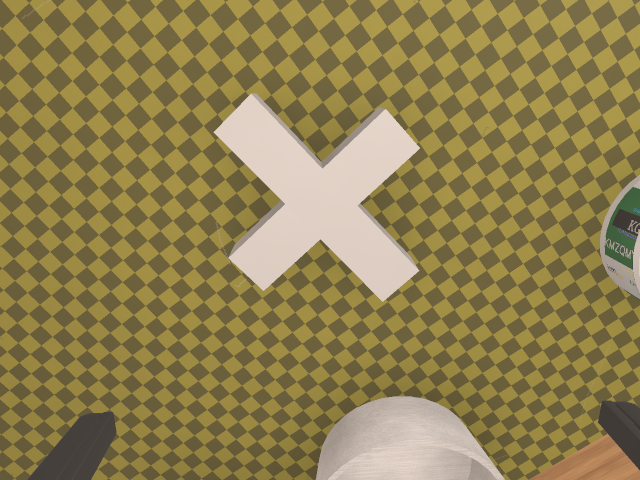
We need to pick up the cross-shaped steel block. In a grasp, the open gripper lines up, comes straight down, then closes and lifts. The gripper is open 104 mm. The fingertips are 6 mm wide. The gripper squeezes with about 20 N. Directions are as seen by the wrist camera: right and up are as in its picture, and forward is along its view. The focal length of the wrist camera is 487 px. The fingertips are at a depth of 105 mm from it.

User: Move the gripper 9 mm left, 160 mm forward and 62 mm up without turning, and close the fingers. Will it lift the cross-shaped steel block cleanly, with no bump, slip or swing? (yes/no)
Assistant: yes
